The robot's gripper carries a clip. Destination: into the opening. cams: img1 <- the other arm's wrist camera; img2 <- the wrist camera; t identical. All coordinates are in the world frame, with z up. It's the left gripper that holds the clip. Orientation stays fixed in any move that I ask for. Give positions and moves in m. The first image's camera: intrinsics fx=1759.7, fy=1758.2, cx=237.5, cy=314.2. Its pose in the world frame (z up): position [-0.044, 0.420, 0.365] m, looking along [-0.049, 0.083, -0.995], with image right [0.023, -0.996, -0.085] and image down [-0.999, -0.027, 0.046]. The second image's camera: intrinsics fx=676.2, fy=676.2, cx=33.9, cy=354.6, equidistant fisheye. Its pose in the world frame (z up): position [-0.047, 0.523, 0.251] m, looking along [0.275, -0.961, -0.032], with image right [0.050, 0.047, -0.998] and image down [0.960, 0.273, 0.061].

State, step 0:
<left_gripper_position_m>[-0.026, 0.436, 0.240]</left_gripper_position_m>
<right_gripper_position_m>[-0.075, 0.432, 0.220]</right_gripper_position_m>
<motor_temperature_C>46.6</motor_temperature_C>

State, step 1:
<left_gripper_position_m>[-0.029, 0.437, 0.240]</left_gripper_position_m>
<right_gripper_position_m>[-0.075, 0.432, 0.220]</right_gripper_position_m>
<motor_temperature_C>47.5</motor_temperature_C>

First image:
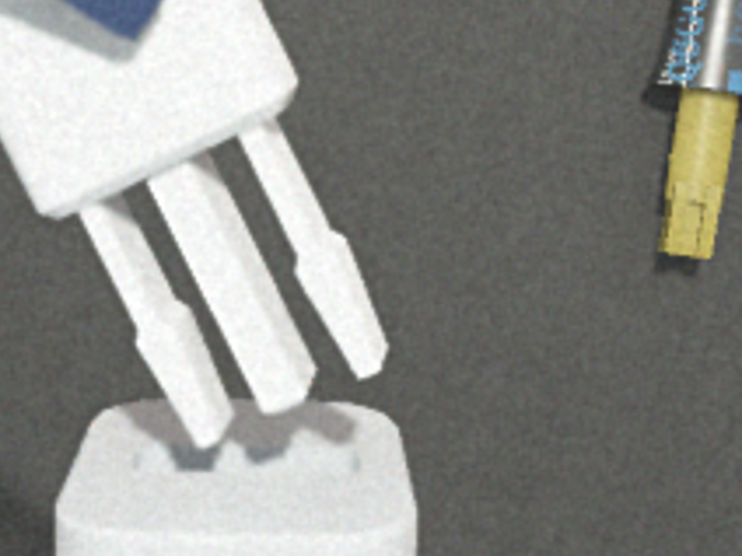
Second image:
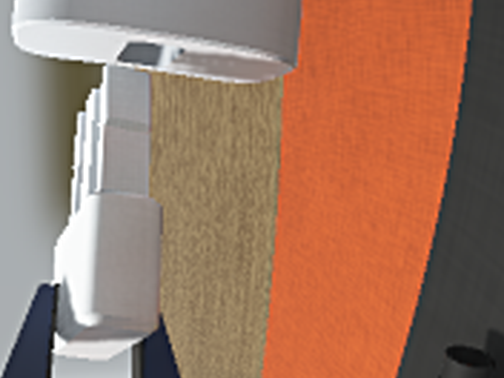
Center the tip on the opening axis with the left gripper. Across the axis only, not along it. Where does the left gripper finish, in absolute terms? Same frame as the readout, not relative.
[-0.028, 0.441, 0.236]
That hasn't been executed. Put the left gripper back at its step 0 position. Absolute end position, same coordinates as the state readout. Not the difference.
[-0.026, 0.436, 0.240]
